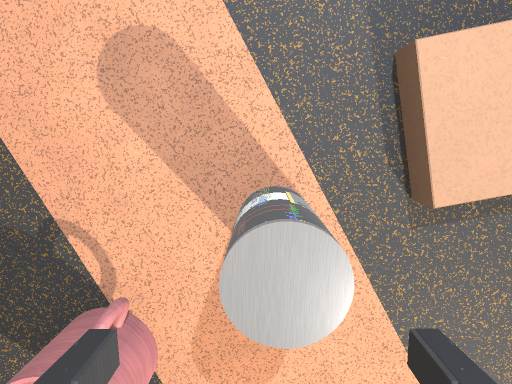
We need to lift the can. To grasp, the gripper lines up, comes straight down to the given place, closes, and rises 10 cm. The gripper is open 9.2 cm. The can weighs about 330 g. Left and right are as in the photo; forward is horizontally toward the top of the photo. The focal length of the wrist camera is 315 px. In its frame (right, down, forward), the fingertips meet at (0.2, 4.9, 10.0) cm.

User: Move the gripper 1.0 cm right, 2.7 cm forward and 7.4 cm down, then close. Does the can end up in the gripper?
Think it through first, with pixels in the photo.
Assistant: Open fingertips: (195, 213) and (366, 212)
Their height above the table: 10.1 cm
Way in: clear.
The fingers overlap it by 2.1 cm from their tips.
They only catch its edge, so the first finger pushes it aside.
Answer: No.

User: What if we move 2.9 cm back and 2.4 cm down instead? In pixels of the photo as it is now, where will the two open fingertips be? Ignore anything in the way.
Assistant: (149, 373) and (375, 373)

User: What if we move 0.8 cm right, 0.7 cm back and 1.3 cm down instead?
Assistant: (158, 342) and (411, 341)

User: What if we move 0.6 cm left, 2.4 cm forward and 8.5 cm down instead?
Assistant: (171, 214) and (332, 213)
